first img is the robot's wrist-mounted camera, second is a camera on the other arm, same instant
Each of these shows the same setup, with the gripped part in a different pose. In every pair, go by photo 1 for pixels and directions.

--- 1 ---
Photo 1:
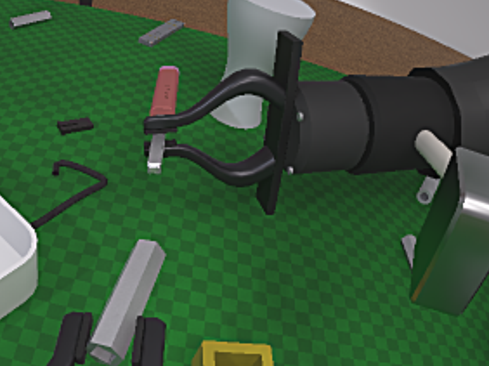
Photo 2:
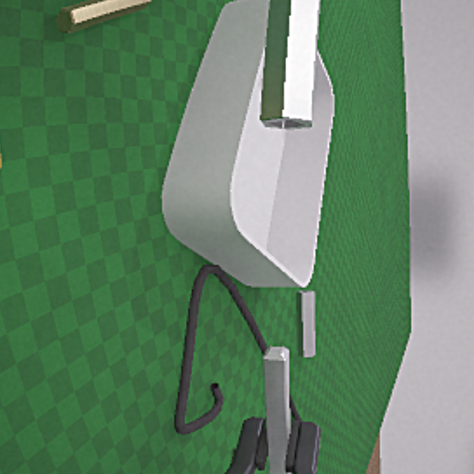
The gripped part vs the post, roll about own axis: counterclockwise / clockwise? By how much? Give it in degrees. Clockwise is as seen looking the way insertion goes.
Clockwise, 27°
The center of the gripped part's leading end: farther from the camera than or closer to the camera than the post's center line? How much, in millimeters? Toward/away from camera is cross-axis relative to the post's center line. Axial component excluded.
Closer, 3.0 mm
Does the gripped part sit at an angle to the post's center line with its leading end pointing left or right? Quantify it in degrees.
Right, 12°
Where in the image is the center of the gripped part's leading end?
x=149, y=251

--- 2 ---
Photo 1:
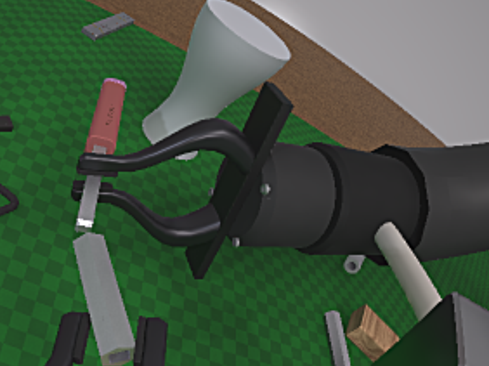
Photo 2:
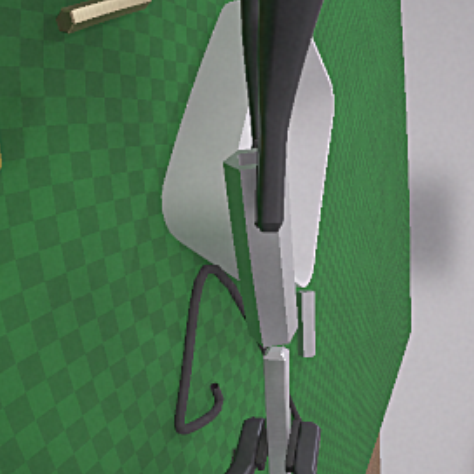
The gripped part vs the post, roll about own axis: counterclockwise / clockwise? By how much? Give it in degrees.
Counterclockwise, 17°
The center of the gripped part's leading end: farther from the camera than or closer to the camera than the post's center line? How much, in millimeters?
Farther, 0.2 mm
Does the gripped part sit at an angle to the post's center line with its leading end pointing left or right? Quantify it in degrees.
Left, 18°
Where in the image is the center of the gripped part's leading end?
x=88, y=243

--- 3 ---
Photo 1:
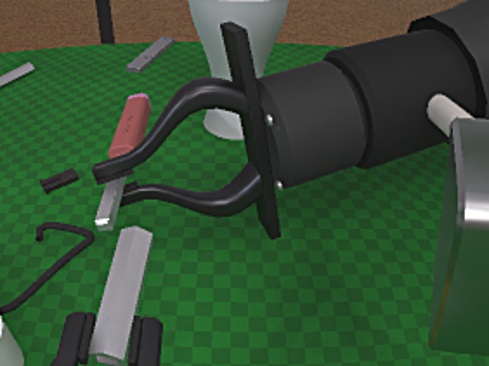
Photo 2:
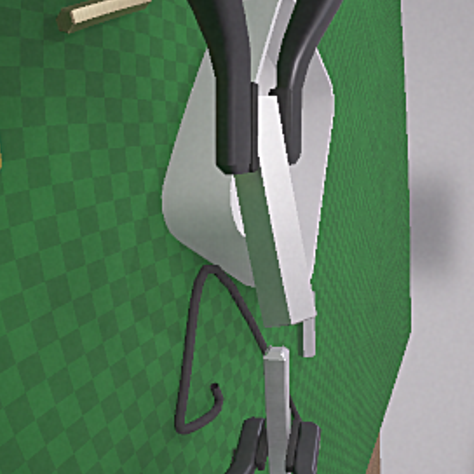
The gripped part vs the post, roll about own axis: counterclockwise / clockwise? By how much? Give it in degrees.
Clockwise, 15°
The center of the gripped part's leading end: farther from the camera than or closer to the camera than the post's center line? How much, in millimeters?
Closer, 15.1 mm
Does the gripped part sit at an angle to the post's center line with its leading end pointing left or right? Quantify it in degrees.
Right, 2°
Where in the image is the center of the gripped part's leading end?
x=137, y=235
